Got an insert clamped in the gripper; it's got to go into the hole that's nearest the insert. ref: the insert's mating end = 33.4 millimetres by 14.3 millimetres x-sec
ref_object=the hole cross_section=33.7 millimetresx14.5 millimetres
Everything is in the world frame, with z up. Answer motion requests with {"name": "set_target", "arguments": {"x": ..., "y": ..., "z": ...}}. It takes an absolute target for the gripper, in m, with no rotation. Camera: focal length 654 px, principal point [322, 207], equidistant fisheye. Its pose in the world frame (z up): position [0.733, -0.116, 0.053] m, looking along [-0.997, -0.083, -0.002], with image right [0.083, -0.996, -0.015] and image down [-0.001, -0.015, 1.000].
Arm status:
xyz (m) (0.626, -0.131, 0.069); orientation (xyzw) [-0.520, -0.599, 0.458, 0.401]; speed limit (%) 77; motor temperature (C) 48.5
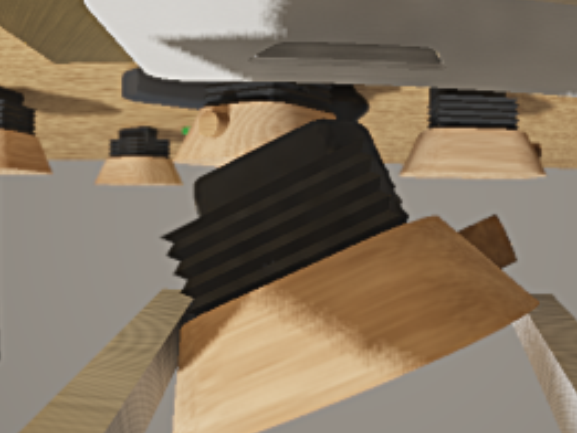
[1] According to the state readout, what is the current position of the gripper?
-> (0.626, -0.131, 0.069)
